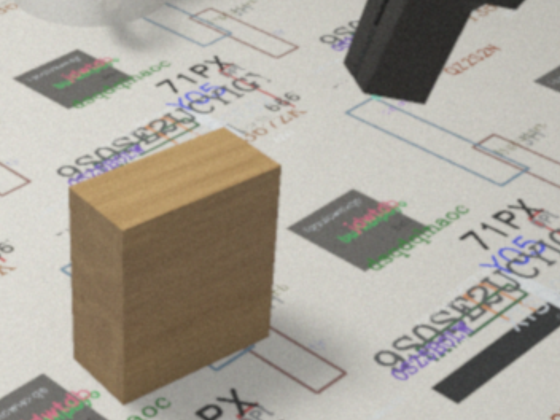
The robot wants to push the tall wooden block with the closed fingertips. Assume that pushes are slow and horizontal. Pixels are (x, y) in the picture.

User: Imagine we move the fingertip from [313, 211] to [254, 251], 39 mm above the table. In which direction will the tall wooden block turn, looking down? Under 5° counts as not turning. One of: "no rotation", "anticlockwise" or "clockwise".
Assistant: clockwise
